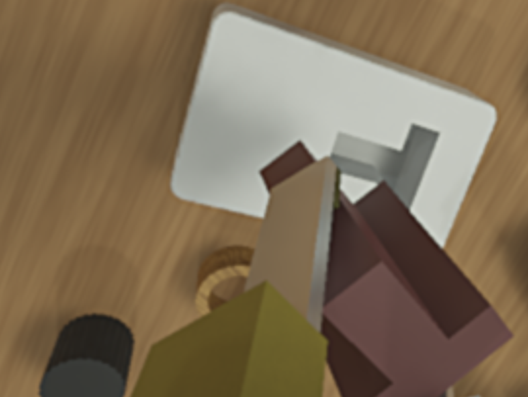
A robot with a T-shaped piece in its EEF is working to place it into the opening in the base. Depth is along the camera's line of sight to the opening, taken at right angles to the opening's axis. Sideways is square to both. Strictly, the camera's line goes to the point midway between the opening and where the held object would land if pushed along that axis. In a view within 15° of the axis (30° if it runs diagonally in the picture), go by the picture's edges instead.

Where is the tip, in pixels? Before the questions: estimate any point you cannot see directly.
[319, 201]
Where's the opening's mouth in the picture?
[378, 164]
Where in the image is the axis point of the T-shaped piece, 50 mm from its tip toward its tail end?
[375, 296]
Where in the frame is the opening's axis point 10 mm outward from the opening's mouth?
[385, 173]
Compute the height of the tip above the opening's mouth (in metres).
0.054 m
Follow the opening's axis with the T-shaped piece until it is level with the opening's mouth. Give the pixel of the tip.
[298, 143]
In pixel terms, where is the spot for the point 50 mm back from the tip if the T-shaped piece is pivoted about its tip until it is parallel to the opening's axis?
[353, 292]
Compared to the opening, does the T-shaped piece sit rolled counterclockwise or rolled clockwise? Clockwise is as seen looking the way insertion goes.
clockwise
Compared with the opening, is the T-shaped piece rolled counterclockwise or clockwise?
clockwise
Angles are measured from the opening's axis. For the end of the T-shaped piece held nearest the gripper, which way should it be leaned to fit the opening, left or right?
left
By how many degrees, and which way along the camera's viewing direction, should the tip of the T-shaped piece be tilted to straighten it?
4° away from the camera
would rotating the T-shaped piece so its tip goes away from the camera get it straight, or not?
yes
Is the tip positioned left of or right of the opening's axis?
left
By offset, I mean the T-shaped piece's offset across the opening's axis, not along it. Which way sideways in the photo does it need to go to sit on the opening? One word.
right
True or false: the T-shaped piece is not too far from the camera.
True
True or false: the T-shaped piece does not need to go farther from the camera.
False
